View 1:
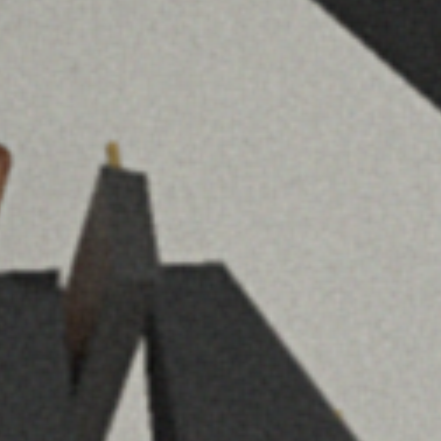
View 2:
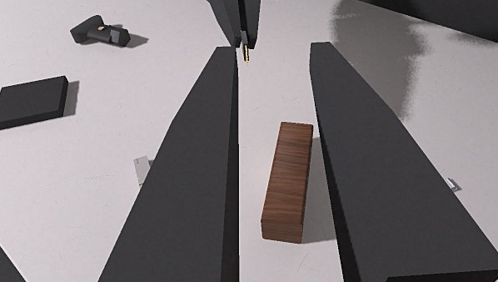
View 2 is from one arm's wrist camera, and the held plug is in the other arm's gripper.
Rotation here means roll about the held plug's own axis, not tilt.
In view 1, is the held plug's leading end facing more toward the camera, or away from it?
Away
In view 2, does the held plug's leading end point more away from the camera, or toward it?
Toward
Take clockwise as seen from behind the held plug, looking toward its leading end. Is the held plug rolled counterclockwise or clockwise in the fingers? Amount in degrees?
15 deg clockwise
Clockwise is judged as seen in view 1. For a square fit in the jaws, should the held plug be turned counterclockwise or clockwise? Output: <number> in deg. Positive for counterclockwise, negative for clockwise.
15
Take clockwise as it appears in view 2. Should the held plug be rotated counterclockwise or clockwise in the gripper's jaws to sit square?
Clockwise
